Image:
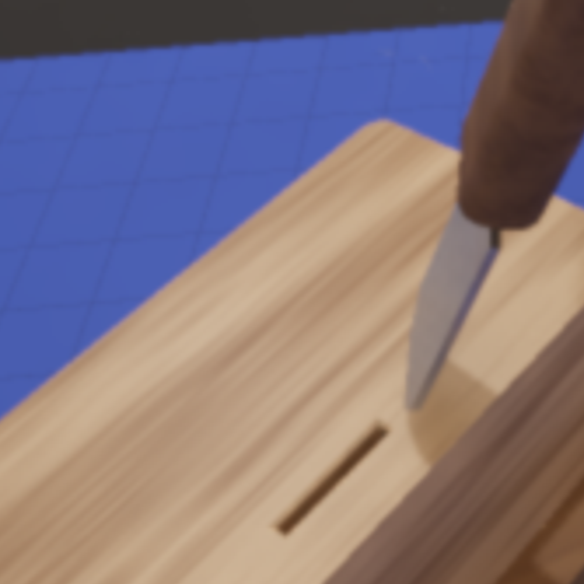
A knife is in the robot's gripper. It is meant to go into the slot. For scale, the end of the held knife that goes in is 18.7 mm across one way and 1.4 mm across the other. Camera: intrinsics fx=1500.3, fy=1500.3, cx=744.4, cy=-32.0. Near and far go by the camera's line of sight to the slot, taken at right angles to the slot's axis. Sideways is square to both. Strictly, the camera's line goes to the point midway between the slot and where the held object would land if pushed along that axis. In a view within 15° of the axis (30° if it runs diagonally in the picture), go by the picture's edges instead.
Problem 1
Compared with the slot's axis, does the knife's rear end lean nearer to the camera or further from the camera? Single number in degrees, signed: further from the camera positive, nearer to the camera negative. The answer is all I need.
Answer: -23
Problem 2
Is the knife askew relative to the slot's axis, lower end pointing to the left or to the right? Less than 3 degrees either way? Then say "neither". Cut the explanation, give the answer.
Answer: Left
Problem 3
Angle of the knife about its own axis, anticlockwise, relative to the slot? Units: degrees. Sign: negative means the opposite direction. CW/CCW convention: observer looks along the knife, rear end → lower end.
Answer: 39
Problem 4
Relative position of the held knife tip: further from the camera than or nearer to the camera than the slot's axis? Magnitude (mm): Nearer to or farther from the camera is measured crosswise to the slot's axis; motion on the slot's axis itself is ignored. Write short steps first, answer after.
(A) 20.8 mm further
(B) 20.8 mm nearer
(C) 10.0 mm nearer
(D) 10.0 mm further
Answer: Lower end at (409, 369), slot at (333, 476)
Gap along the axis ≈ 4.3 mm
Pushed straight in, it lands at (414, 389)
Its miss has a component of 55.2 px further from the camera
Scale that way ≈ 5.53 px/mm
Offset = 55.2 / 5.53 = 10.0 mm
Answer: D
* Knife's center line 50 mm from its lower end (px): (487, 200)
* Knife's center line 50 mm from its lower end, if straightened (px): (342, 104)
